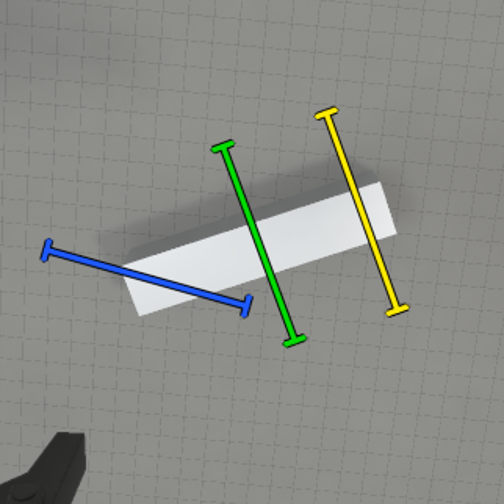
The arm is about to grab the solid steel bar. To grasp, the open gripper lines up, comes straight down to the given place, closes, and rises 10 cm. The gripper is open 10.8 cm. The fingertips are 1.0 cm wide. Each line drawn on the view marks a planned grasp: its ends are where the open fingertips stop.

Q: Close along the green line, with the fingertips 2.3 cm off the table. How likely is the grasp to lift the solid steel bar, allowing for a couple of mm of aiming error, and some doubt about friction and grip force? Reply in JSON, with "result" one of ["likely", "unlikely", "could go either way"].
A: {"result": "likely"}
